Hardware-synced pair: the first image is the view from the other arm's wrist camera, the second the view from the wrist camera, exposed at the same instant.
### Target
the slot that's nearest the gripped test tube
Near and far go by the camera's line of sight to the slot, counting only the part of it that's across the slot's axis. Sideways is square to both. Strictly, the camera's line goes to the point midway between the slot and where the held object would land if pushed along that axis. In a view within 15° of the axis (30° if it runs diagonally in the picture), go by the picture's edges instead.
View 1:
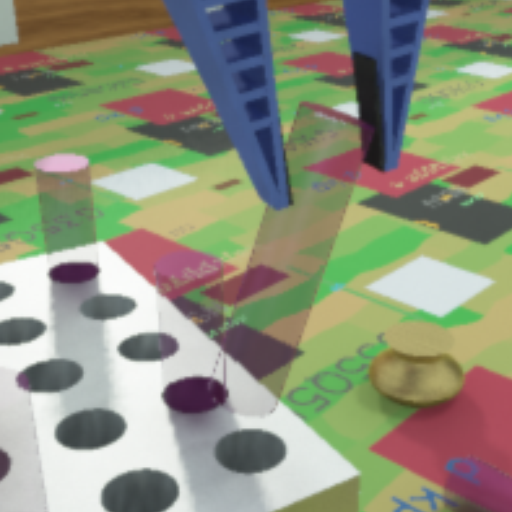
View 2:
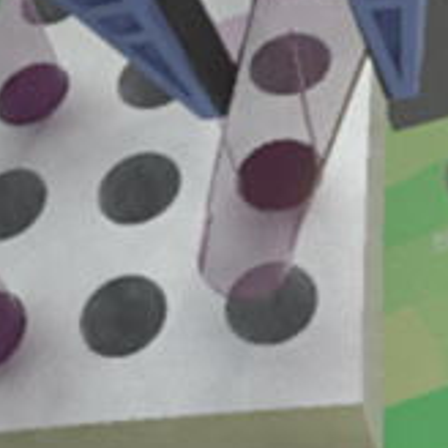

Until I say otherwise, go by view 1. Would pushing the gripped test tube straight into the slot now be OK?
Not yet. Swing the gripped test tube's tail end 18° left and 7° closer to the camera, pivoting on its tip. Shift the gripped test tube 2 mm right and 1 mm farther from the camera. Then push it straight in.
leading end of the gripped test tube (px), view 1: (241, 400)
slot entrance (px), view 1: (250, 450)
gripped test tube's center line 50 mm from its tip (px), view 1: (311, 193)
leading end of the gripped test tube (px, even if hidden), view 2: (243, 260)
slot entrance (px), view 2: (271, 302)
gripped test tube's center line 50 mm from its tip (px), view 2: (292, 84)
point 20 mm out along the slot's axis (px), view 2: (249, 243)
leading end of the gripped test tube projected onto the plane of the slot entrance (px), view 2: (259, 302)
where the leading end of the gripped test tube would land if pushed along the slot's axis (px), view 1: (242, 453)

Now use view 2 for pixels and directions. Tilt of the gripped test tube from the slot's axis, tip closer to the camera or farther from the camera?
farther

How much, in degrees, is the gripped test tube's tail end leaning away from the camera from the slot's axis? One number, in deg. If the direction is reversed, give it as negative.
-10

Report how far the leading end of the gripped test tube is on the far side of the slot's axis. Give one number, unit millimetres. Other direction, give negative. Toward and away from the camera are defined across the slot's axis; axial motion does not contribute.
1

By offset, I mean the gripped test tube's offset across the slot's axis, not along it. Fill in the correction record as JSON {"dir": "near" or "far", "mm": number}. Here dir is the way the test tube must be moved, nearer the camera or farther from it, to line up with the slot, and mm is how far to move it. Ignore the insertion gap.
{"dir": "near", "mm": 1}
